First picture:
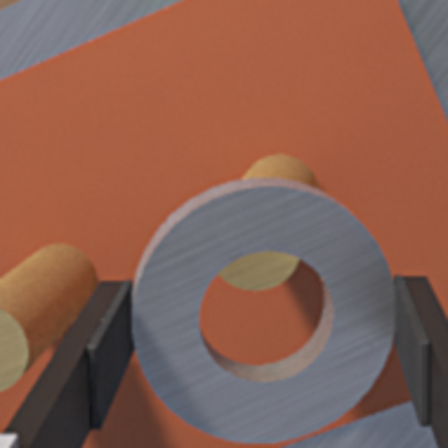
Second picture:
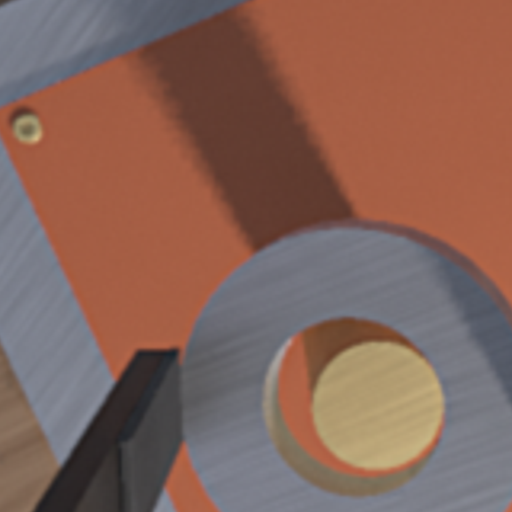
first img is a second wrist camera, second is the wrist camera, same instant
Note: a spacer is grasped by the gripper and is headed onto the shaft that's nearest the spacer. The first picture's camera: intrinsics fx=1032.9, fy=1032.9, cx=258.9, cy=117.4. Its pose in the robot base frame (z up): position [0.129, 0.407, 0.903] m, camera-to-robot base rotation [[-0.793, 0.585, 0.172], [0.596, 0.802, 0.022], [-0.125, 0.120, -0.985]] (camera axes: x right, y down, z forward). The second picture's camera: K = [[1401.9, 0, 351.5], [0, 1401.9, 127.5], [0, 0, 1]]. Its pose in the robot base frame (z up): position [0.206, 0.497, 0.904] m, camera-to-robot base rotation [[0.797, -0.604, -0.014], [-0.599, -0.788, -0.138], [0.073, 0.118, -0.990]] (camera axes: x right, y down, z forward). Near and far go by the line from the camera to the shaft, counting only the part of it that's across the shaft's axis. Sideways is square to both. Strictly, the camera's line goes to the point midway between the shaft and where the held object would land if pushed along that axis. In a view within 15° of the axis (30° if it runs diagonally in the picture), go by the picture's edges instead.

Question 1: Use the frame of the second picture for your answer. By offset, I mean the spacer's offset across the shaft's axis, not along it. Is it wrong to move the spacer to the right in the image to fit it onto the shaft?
No
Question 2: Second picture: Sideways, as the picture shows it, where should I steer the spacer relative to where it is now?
Further right
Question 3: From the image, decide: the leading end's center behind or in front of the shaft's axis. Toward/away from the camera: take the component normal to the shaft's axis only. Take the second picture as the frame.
In front
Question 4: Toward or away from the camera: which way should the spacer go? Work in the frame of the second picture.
Away from the camera
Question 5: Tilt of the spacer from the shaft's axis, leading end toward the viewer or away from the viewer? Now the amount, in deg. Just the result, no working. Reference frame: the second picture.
Away, 5°
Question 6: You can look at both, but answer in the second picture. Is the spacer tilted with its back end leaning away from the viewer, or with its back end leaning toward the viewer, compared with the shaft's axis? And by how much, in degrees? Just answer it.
Toward, 5°
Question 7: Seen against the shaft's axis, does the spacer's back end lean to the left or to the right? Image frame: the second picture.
Left
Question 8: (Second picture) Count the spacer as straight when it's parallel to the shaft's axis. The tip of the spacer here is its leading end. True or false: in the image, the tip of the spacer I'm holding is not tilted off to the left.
True
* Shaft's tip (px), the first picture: (253, 243)
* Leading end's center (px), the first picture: (260, 302)
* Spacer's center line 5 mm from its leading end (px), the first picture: (264, 311)
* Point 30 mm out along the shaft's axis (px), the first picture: (230, 284)
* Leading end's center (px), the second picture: (363, 390)
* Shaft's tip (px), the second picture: (378, 406)
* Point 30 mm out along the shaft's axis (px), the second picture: (398, 478)
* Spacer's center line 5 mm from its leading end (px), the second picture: (356, 400)
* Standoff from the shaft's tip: 16.1 mm
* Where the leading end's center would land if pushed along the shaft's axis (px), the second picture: (354, 358)
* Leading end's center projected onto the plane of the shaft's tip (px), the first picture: (270, 279)
